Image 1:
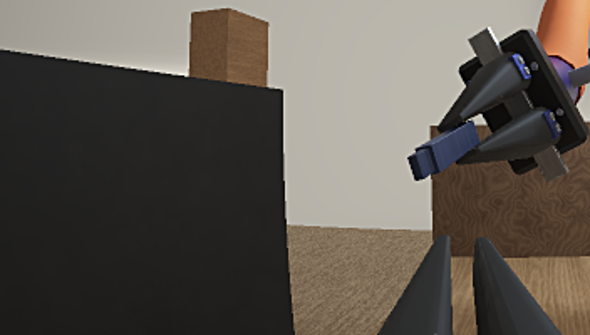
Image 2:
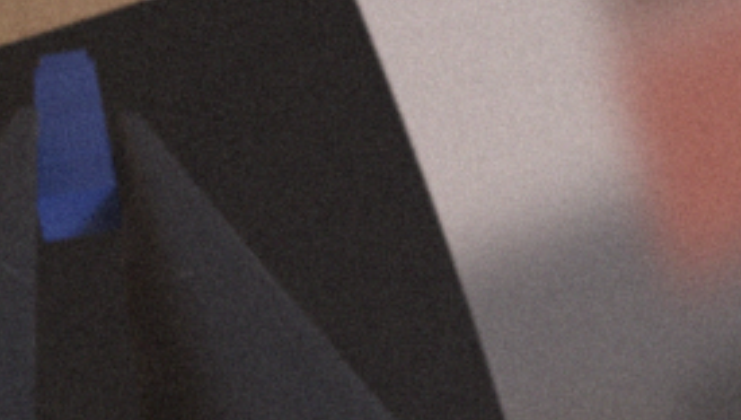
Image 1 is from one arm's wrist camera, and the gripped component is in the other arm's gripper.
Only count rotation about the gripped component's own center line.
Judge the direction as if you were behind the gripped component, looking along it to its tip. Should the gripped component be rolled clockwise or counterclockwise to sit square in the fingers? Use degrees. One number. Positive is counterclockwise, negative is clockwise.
-13

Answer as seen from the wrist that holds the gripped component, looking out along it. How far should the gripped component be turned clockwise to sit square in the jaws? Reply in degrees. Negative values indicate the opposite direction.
13

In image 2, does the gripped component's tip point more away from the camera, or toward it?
Away

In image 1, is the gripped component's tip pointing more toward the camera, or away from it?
Toward

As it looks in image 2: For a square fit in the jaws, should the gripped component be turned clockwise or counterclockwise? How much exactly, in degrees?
13° clockwise

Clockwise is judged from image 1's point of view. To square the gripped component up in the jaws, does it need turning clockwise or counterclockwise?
Counterclockwise
